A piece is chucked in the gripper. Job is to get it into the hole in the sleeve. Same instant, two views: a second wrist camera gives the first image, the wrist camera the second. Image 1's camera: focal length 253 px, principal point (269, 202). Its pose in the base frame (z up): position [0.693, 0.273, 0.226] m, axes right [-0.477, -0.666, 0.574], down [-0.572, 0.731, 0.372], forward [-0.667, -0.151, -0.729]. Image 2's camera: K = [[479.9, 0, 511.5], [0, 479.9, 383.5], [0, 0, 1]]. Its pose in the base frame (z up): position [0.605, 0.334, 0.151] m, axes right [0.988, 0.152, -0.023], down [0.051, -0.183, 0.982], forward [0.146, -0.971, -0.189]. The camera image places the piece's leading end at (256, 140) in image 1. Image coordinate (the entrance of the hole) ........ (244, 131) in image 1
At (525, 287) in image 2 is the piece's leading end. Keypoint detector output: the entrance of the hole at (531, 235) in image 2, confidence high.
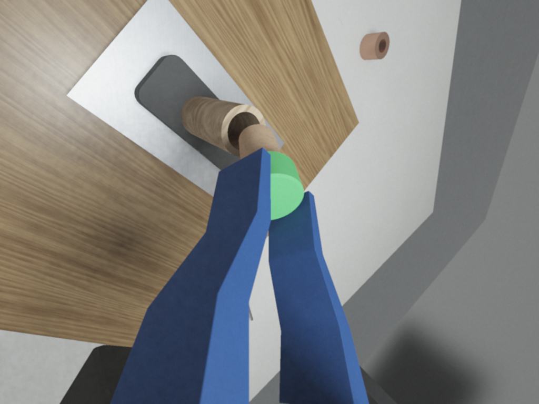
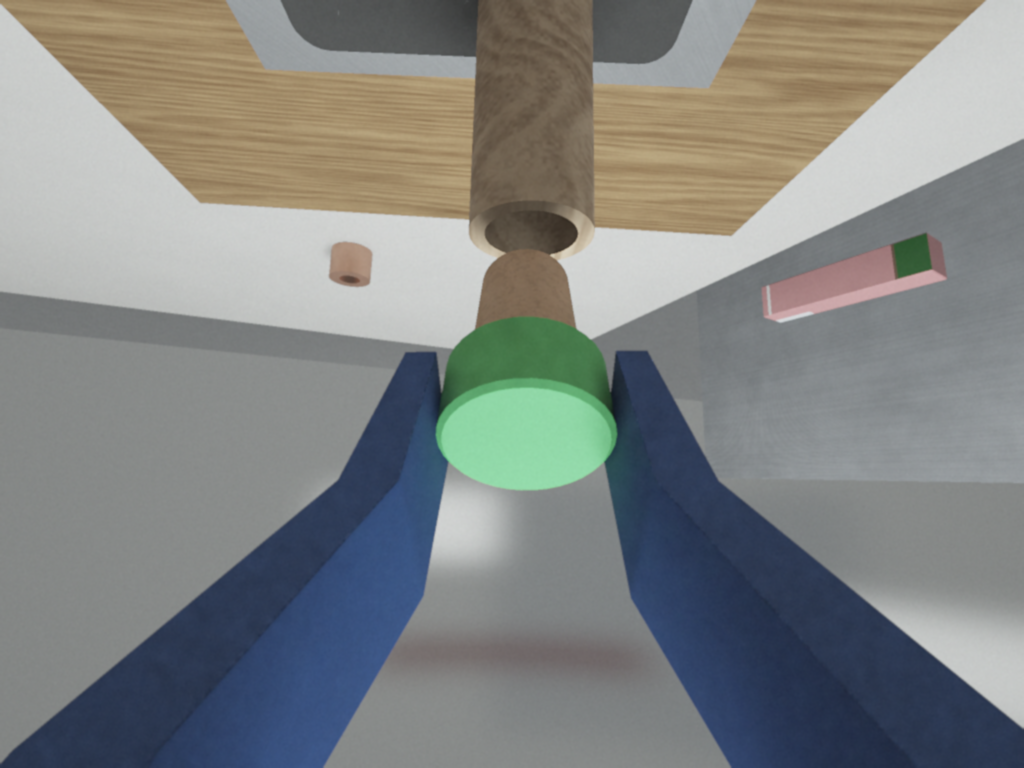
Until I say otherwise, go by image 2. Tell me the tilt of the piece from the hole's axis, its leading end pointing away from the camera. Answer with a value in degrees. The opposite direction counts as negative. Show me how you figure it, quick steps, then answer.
If it were straight, the piece would be seen about 68° from end-on
It's seen about 35° from end-on
Its rear end leans 68 - 35 = 33° closer to the camera, so its leading end points farther from the camera
Answer: 33

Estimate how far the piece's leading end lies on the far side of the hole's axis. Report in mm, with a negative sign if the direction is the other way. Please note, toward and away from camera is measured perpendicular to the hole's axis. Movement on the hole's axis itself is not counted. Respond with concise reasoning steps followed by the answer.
Image 2: leading end at (525, 287), hole at (531, 235)
Image 1: leading end at (256, 140), hole at (244, 131)
Let g be the gap along the axis, d the offset away from image 2's camera, and s the offset to the right in image 2
s ≈ -1.1 mm
In image 2 it looks 11.4 mm out along the axis: 0.88 g + 0.47 d = 11.4
In image 1 it looks 2.2 mm across the axis (down is positive): -0.93 d - 0.37 s = 2.2
Solving: g = 14.0 mm, d = -1.9 mm
Answer: -1.9

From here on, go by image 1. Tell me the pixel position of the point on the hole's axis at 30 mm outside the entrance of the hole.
(275, 142)

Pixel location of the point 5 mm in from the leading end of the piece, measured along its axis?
(258, 145)

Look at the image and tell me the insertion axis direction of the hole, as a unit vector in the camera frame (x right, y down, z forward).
[-0.57, -0.37, 0.73]

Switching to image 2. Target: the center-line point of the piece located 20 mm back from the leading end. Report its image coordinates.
(525, 346)

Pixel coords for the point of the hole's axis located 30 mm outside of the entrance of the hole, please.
(529, 358)

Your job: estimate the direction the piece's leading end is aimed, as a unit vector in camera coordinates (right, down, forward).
[0.02, -0.73, 0.69]

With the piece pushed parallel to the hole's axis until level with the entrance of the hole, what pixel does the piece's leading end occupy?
(526, 231)

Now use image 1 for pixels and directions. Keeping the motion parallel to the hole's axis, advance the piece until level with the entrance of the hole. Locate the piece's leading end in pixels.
(244, 135)
